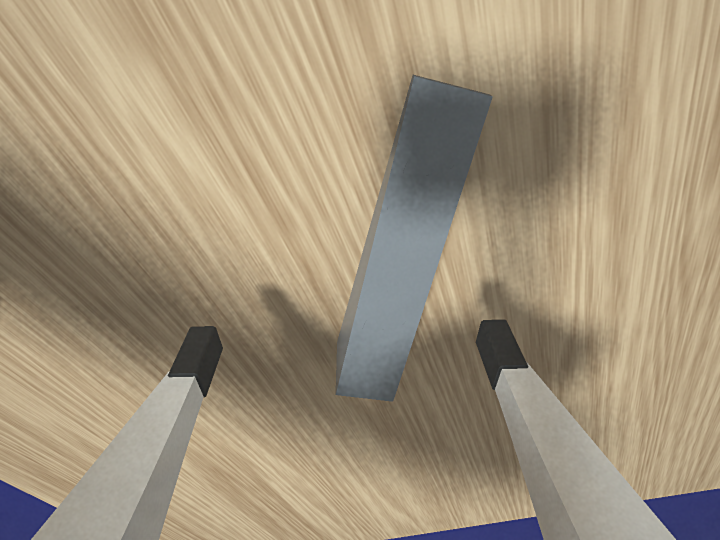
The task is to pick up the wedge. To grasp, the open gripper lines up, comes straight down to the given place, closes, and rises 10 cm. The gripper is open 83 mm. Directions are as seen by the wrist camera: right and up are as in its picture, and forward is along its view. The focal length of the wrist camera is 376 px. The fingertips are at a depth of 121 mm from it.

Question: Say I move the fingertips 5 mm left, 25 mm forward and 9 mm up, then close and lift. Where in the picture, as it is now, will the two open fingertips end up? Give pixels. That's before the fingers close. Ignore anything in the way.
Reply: [231, 301] and [444, 296]

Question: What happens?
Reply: It's held firmly, and lifts cleanly.

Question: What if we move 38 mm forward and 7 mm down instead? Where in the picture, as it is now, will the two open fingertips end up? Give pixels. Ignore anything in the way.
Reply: [253, 338] and [449, 333]

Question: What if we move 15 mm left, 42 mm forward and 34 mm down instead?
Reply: [221, 398] and [413, 393]
